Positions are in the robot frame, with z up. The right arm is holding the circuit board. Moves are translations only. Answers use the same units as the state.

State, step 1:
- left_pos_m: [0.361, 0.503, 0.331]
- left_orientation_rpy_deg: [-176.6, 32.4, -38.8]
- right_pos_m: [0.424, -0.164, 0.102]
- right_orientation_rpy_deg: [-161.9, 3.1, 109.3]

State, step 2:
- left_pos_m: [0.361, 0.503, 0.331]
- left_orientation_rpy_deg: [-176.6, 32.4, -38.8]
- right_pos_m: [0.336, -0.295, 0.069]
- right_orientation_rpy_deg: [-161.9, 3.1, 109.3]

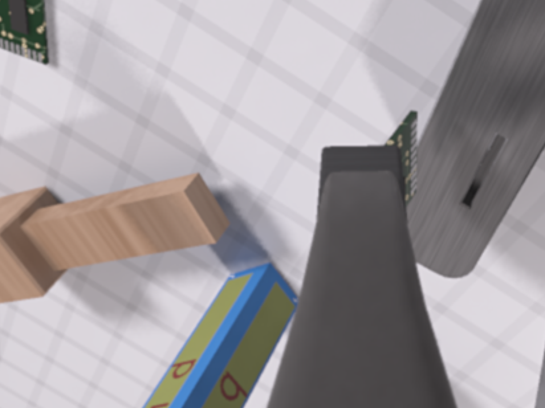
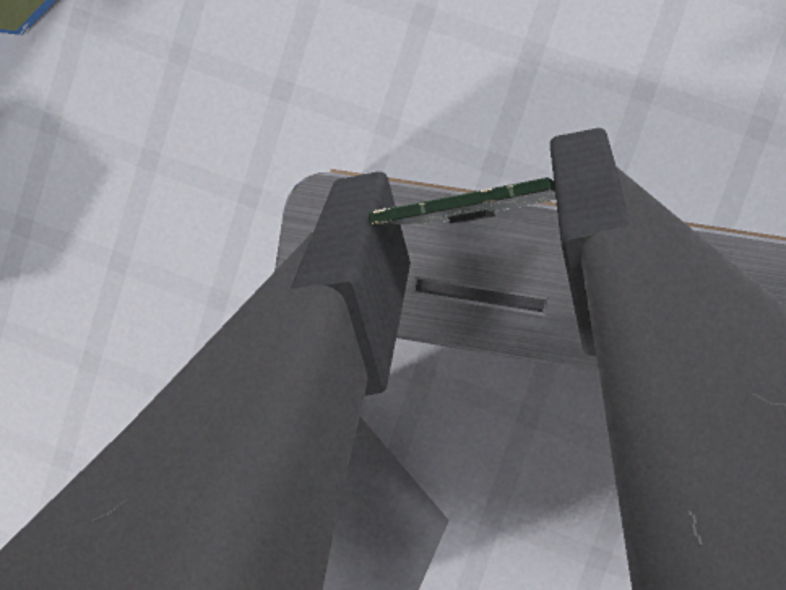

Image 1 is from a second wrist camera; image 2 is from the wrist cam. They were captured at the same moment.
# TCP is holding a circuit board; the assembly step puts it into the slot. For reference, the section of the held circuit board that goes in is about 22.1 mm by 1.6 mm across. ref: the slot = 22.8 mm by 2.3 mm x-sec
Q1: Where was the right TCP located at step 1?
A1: [0.424, -0.164, 0.102]
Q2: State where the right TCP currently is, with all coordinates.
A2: [0.336, -0.295, 0.069]
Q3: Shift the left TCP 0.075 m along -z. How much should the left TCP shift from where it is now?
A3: [0.000, 0.000, -0.075]
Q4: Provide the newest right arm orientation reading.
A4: [-161.9, 3.1, 109.3]
